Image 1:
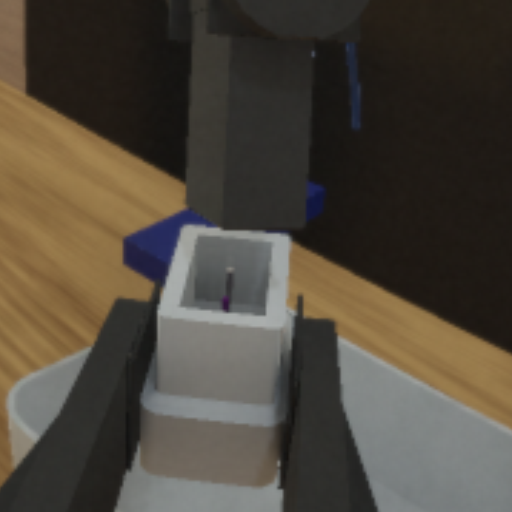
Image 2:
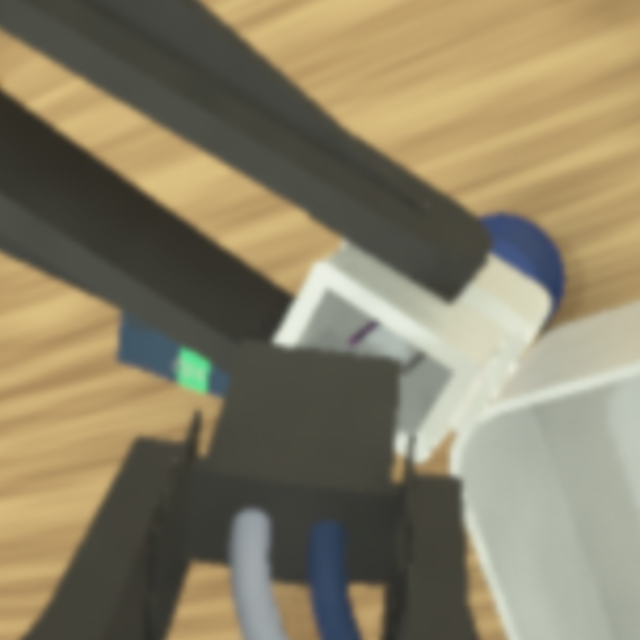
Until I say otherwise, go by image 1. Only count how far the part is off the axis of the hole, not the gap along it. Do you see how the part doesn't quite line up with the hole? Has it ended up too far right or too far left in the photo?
It's ended up too far right.

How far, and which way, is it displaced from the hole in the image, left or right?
0.8 mm right

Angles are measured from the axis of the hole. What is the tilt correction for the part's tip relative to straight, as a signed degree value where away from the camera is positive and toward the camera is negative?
+20°

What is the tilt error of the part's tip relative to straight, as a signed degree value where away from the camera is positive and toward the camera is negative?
-20°

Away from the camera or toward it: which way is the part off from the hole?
toward

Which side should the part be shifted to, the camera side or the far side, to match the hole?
The far side, 1.9 mm.

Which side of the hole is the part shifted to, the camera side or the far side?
The camera side, 1.9 mm.

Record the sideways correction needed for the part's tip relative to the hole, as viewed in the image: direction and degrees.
Left, 2°
